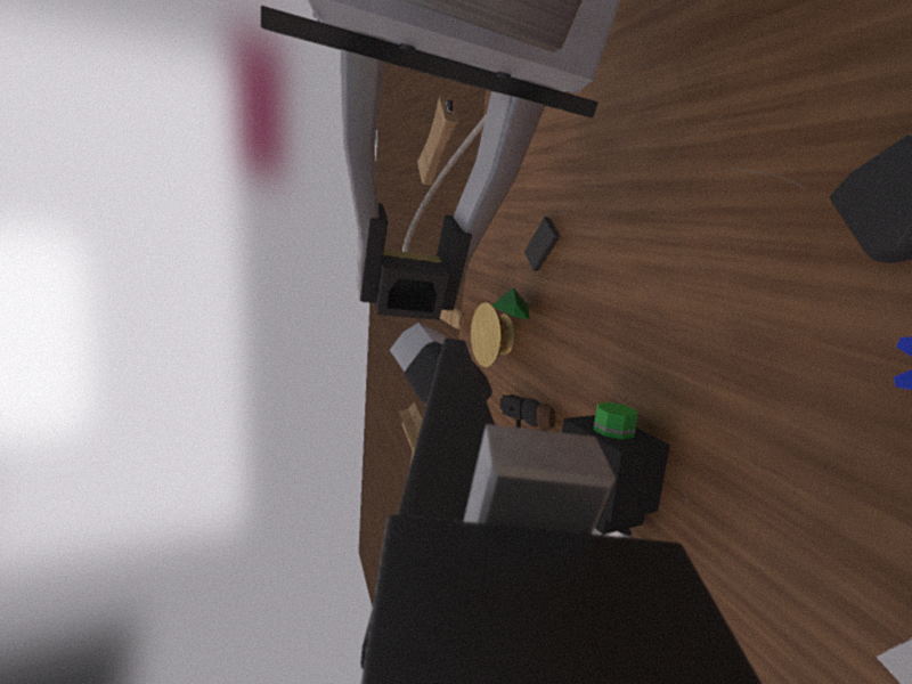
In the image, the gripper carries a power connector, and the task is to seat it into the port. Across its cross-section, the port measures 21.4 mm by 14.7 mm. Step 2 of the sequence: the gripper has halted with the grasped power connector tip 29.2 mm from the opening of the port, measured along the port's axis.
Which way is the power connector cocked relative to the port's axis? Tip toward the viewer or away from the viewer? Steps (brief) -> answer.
If it were straight, the power connector would be seen about 33° from end-on
It's seen about 46° from end-on
Its tail end leans 46 - 33 = 13° away from the viewer, so its tip points toward the viewer
=> Toward

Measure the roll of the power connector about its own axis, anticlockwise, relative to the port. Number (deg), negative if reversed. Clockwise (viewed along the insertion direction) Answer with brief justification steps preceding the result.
Across its tip, its midline runs from (409, 357) to (431, 328)
Matched to the port, that would run from (416, 357) to (423, 327)
So it's rolled about 28° clockwise
=> -28

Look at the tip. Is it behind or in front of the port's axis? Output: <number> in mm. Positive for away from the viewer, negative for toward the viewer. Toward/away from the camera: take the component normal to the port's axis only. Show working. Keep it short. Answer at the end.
Tip at (420, 343), port at (413, 295)
Gap along the axis ≈ 29.2 mm
Pushed straight in, it lands at (409, 309)
Its miss has a component of 11.9 px away from the viewer
Scale that way ≈ 2.03 px/mm
Offset = 11.9 / 2.03 = 5.9 mm
=> 5.9

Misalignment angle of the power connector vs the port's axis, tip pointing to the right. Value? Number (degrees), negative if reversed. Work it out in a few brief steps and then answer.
Tip at (420, 343)
10 mm back along its center line: (431, 358)
If it were straight, that would be at (424, 357)
The difference has a component of 6.6 px to the right
At about 2.7 px/mm, that's 6.6 / 2.7 = 2.4 mm
Its tail end leans asin(2.4 / 10) = 14° that way, so its tip points to the left
=> -14
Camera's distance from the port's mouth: 18.7 cm
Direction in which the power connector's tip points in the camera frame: [-0.49, -0.58, 0.65]
